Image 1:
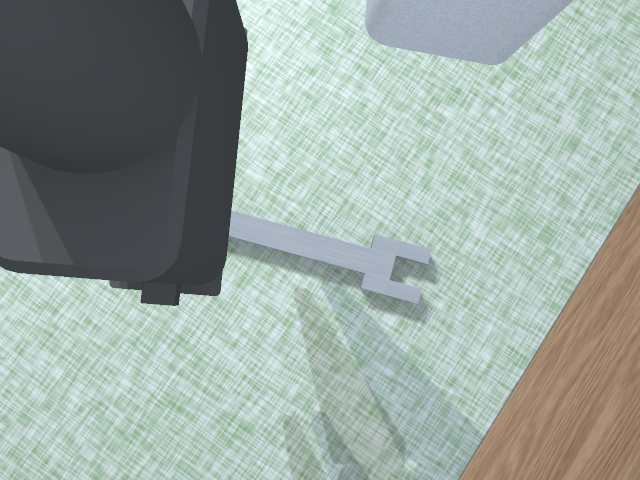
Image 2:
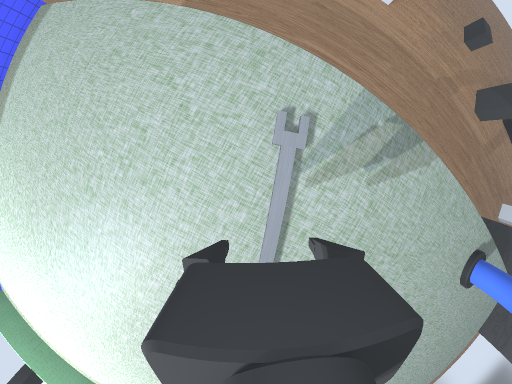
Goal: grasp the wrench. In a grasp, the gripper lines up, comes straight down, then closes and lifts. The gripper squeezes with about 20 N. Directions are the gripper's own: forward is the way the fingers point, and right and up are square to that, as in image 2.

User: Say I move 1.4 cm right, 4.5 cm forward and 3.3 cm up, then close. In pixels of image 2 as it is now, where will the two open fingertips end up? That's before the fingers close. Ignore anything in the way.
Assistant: (246, 195) and (311, 193)

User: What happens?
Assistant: The fingers miss it, and close on air.

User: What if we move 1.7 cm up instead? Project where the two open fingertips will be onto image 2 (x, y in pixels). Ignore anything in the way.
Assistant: (227, 224) and (309, 222)

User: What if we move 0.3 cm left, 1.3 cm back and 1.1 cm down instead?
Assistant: (223, 264) and (307, 261)
